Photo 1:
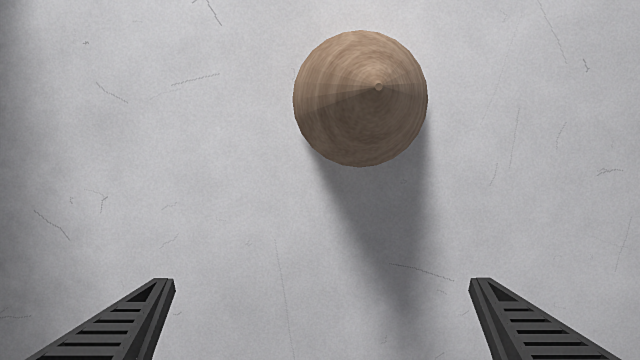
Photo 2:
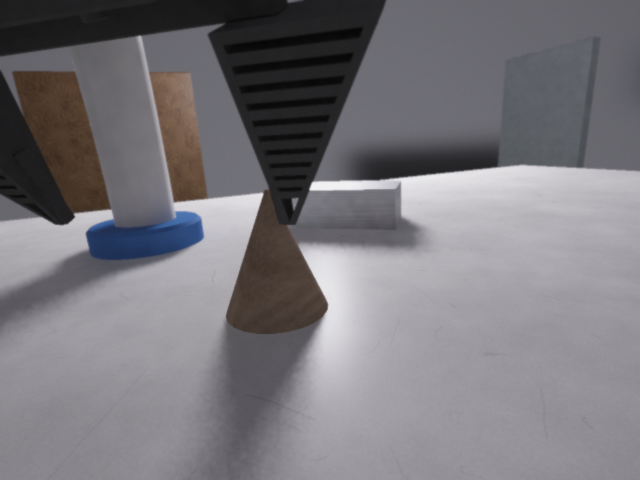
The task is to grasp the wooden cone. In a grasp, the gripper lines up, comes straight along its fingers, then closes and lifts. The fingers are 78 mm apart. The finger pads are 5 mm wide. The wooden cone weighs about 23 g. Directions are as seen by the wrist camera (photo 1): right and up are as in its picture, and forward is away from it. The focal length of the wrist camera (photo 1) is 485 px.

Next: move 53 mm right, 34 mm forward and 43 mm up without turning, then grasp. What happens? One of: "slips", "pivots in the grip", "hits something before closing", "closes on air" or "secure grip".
hits something before closing
